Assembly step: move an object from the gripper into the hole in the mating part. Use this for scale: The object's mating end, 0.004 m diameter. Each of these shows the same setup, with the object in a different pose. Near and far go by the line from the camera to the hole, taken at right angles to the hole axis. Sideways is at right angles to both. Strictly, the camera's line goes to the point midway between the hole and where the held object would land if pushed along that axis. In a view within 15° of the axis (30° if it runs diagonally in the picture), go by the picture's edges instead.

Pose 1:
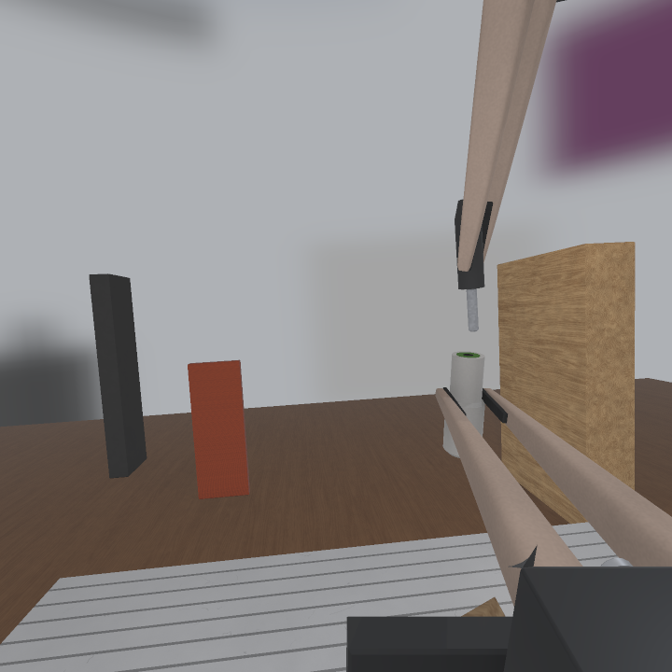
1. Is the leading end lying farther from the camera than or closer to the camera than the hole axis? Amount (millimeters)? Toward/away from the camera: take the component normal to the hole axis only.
Closer, 0.4 mm
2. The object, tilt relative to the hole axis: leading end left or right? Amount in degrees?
Right, 6°
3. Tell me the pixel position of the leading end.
(473, 331)
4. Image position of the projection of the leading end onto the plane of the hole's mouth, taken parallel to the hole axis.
(471, 355)

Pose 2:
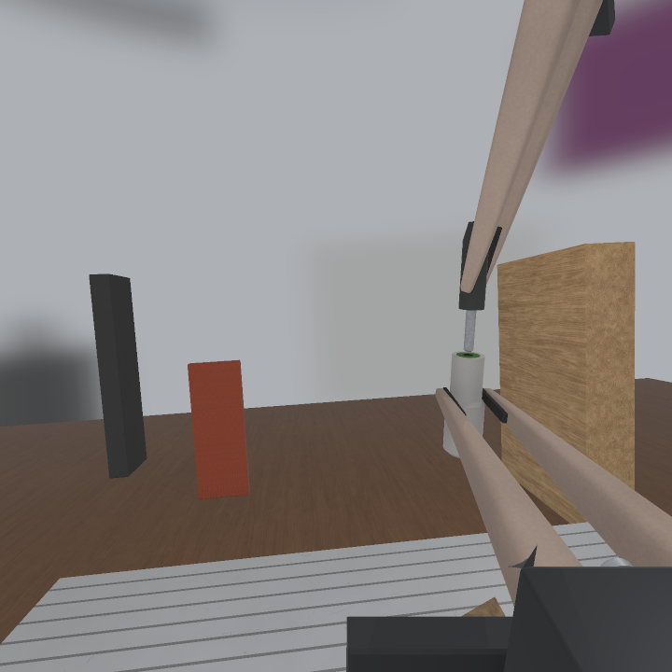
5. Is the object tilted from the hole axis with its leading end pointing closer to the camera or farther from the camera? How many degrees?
0°
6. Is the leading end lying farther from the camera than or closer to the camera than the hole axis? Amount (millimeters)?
0.0 mm
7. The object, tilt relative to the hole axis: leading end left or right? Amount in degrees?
0°
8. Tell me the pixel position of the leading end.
(468, 351)
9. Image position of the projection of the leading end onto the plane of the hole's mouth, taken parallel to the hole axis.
(468, 355)

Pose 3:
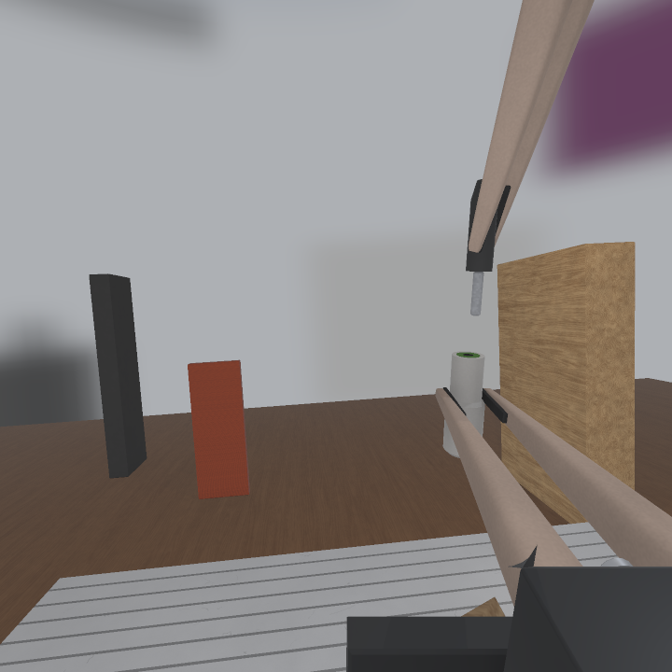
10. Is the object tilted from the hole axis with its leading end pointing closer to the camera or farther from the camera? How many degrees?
Closer, 1°
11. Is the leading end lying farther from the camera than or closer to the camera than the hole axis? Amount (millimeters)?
Closer, 0.2 mm
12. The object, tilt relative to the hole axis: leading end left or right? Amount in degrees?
0°
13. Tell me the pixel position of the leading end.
(475, 315)
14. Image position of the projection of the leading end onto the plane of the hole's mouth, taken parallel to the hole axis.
(472, 355)

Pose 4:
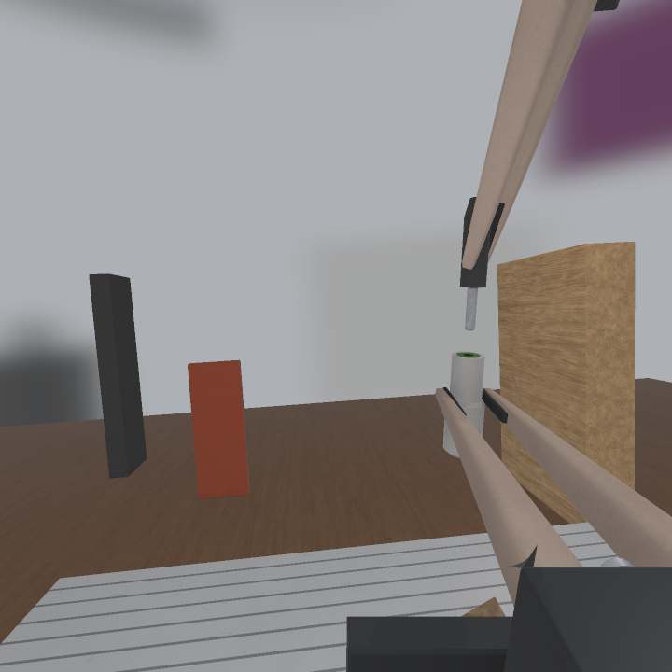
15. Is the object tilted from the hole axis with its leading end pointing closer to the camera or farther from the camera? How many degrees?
0°
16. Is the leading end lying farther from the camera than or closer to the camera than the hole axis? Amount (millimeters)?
Closer, 0.1 mm
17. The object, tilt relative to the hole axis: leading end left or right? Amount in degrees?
0°
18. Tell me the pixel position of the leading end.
(469, 330)
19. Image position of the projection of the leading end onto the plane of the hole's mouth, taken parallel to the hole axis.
(468, 355)

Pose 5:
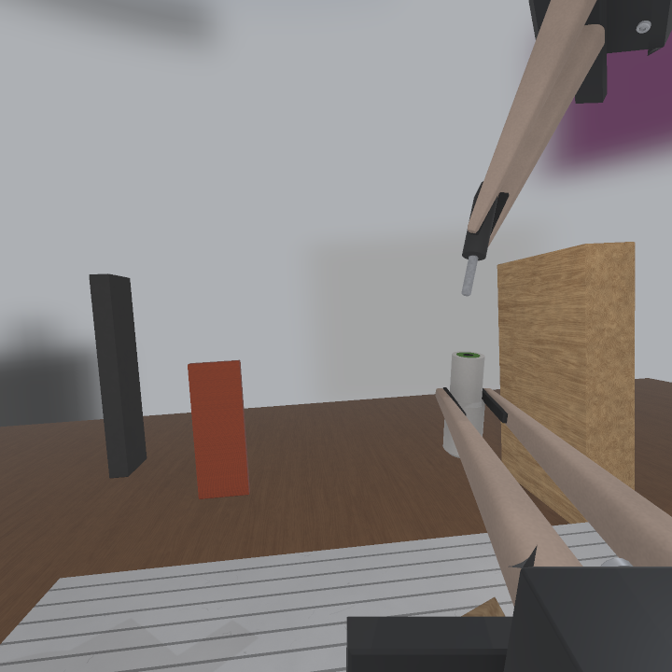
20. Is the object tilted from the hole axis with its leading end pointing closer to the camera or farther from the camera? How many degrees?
Closer, 22°
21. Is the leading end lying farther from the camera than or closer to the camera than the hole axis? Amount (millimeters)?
Farther, 8.6 mm
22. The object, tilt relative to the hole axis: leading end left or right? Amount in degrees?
Left, 7°
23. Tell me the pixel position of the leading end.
(465, 295)
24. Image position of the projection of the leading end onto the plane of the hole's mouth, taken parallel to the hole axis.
(462, 349)

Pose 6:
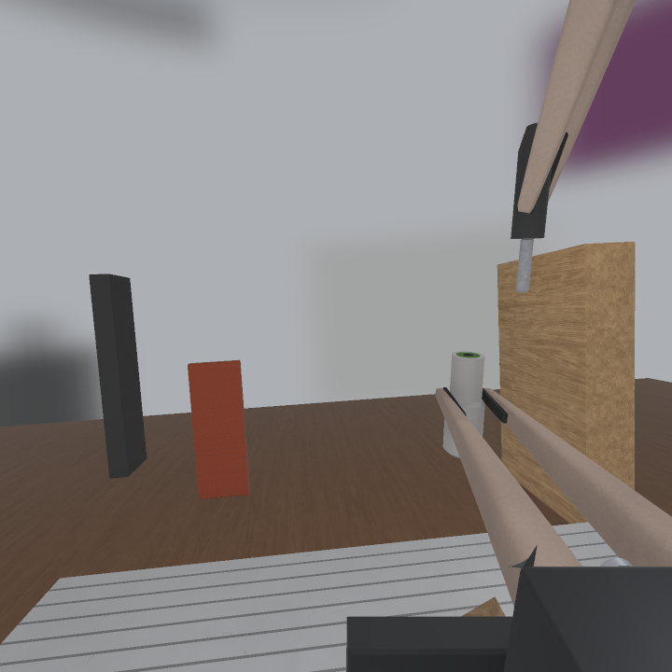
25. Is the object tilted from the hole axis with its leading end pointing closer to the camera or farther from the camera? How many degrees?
0°
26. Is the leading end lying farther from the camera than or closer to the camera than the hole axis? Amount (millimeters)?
Closer, 19.5 mm
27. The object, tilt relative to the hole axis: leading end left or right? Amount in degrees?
0°
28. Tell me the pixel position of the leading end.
(522, 292)
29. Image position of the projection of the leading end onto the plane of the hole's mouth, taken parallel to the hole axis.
(514, 371)

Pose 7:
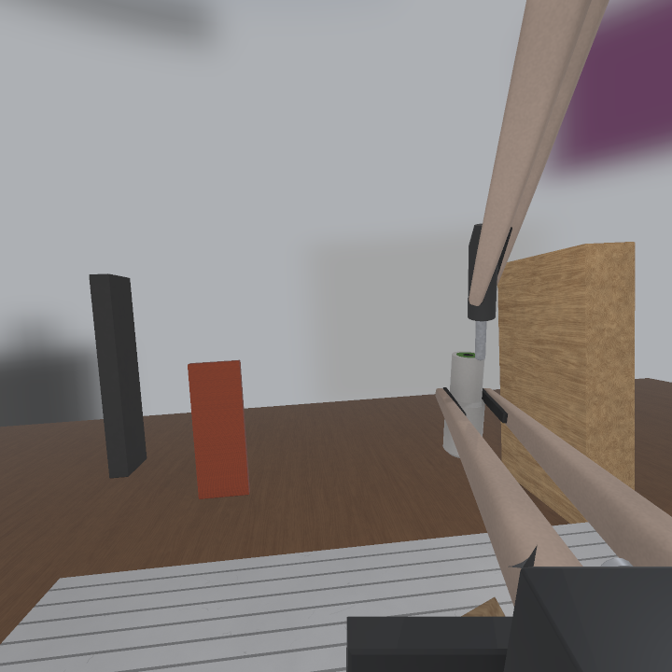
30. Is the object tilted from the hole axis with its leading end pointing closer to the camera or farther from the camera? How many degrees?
Farther, 11°
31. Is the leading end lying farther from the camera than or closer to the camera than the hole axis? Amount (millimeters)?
Closer, 7.0 mm
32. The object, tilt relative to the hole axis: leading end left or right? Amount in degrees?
Right, 2°
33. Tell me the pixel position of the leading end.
(480, 359)
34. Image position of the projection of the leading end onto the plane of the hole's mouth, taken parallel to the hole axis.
(480, 360)

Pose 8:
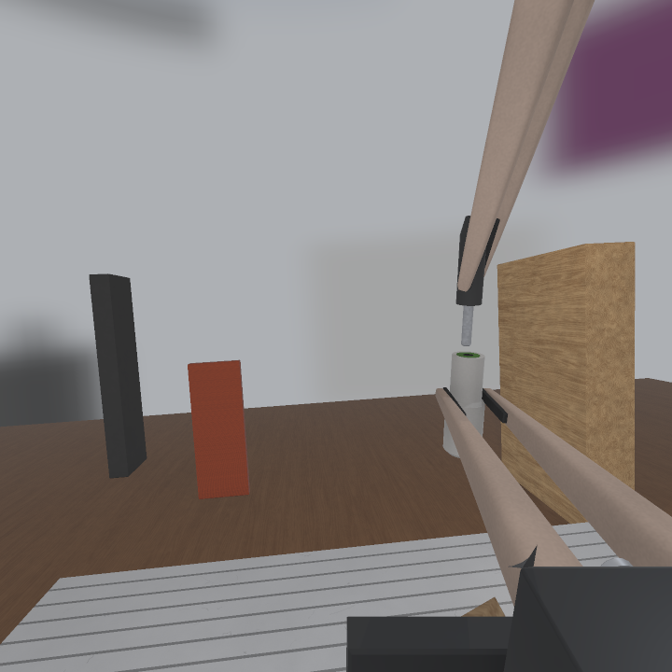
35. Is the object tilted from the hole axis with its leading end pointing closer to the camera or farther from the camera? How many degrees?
Farther, 4°
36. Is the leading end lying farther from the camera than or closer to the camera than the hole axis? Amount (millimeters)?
Farther, 0.4 mm
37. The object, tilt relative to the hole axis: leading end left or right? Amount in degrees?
0°
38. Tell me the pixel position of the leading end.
(465, 345)
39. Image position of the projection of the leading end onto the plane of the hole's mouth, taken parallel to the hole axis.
(465, 354)
